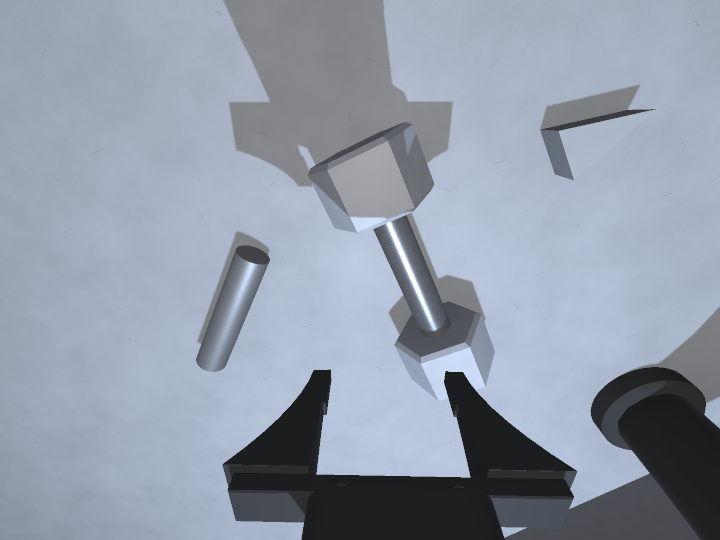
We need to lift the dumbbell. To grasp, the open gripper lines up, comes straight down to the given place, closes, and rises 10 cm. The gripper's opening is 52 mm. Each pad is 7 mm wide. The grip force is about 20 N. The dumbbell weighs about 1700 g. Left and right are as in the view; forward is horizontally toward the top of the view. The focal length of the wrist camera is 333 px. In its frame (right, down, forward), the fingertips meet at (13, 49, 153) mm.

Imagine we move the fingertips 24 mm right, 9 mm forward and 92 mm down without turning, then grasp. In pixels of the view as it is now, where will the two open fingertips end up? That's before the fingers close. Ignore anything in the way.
(378, 272) and (453, 272)

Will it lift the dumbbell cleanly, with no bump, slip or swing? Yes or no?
No

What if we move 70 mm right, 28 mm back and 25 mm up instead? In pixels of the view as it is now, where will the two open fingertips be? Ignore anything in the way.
(493, 468) and (617, 471)

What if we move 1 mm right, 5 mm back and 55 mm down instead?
(341, 318) and (426, 319)

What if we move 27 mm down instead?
(335, 339) and (433, 340)

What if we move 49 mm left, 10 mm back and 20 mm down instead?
(243, 362) and (341, 363)

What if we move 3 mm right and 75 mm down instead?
(346, 295) and (425, 296)

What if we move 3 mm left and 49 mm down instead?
(333, 316) and (421, 317)

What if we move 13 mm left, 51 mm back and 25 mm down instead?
(317, 410) and (404, 412)

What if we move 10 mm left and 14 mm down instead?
(314, 354) and (418, 356)
